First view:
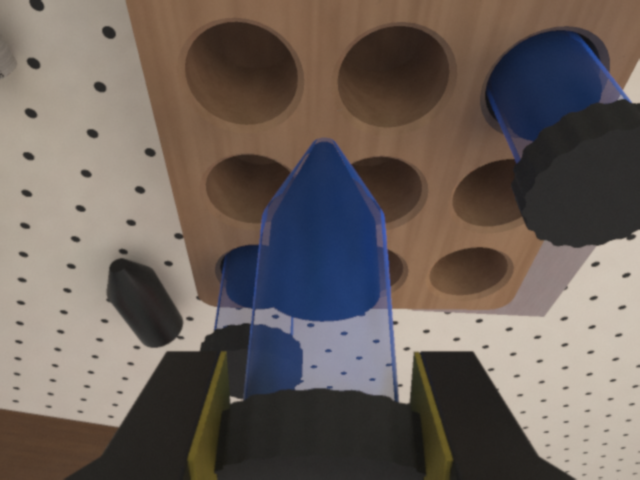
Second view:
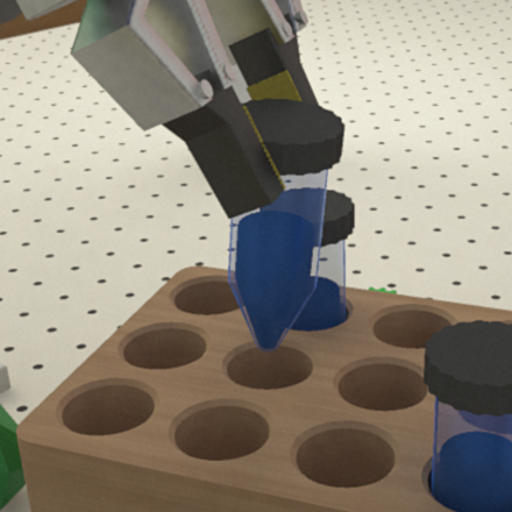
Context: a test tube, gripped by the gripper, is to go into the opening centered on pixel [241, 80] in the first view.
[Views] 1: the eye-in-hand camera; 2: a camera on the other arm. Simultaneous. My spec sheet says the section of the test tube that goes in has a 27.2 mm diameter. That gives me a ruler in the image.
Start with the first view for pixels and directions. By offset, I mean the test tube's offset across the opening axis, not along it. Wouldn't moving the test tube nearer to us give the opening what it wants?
Yes
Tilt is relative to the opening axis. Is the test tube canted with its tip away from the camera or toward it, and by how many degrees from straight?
Tip toward the camera, 7°
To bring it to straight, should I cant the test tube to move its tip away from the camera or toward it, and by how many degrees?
Tip away from the camera, 7°
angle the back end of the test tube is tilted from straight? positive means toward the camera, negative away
-7°
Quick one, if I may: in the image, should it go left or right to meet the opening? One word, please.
left
